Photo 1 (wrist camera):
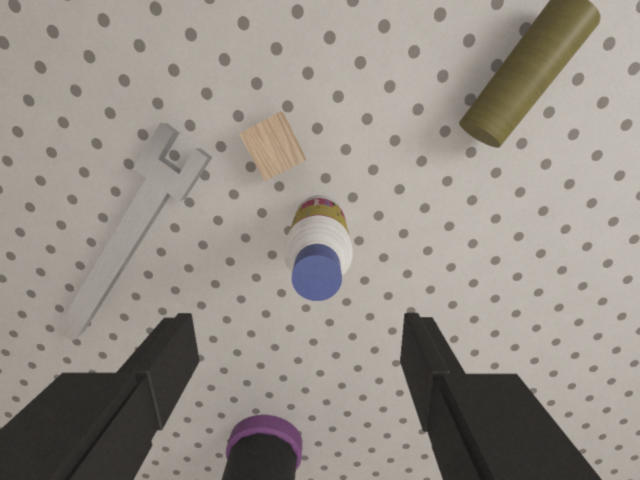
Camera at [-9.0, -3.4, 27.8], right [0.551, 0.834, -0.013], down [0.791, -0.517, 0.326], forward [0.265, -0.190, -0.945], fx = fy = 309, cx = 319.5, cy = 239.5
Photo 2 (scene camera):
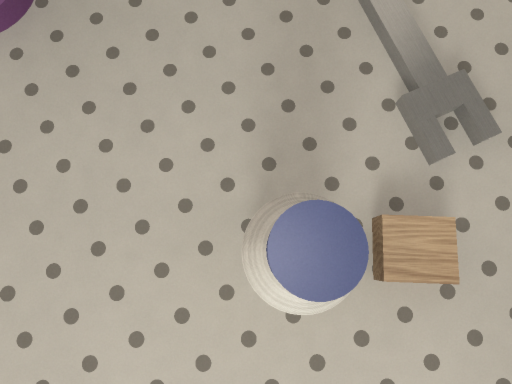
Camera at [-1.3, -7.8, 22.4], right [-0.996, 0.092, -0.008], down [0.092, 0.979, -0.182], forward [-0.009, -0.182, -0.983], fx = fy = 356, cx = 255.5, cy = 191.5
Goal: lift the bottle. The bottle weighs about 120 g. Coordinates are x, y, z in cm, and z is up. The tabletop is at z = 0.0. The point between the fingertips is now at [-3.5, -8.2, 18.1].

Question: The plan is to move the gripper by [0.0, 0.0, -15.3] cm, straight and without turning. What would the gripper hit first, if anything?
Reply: The bottle

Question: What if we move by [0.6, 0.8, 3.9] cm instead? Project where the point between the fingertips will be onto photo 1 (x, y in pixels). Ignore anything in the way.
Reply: [325, 433]

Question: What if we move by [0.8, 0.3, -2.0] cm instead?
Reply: [318, 319]
